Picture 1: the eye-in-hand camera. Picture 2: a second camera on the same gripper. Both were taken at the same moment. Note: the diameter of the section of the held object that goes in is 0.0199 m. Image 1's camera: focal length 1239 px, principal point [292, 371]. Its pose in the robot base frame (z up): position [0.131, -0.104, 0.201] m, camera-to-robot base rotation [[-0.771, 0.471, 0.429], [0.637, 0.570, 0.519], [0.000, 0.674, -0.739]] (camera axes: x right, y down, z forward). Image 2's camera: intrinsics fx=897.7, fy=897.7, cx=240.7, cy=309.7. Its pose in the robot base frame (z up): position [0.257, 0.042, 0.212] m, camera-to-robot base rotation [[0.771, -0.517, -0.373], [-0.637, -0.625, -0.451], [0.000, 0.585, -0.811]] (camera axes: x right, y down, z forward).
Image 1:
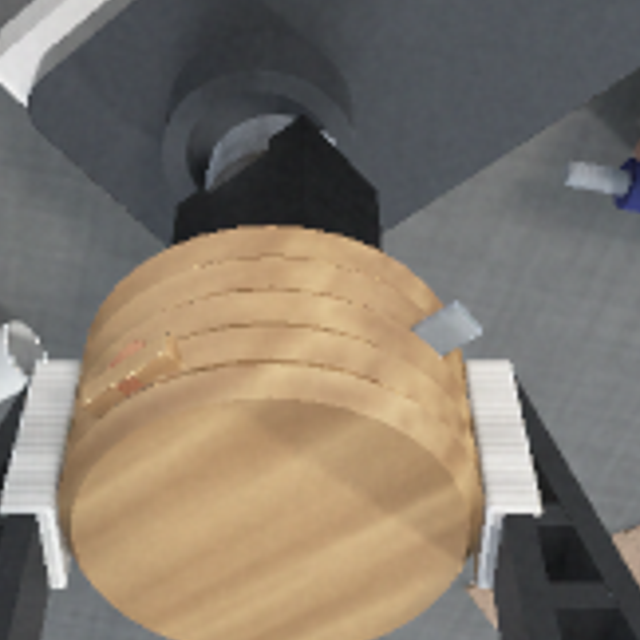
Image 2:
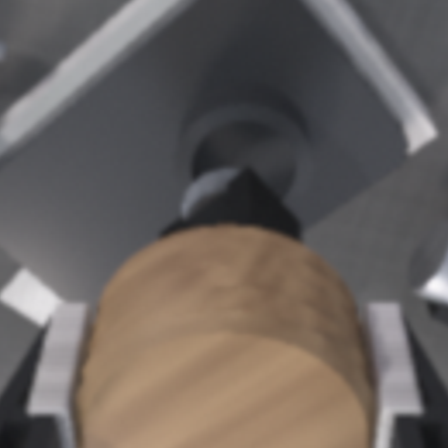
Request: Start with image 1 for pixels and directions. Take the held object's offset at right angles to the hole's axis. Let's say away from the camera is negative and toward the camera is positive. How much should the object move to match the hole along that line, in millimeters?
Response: -4.2 mm
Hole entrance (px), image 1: [259, 157]
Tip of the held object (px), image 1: [276, 171]
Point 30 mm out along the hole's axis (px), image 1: [254, 277]
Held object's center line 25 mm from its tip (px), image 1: [275, 277]
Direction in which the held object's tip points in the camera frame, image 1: [0.00, -0.67, 0.74]
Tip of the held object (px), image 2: [230, 209]
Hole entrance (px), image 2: [243, 169]
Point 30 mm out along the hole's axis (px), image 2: [244, 242]
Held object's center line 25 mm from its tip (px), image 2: [229, 276]
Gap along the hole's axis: 10.3 mm
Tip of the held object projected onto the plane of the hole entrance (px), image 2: [230, 186]
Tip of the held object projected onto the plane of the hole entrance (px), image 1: [277, 134]
